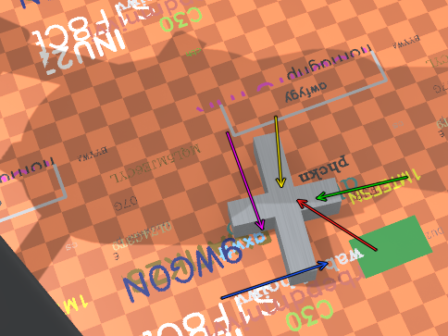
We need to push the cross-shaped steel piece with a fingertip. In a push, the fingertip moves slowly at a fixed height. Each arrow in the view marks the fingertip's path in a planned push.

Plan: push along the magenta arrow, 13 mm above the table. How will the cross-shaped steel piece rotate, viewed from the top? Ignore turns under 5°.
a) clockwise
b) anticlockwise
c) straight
b
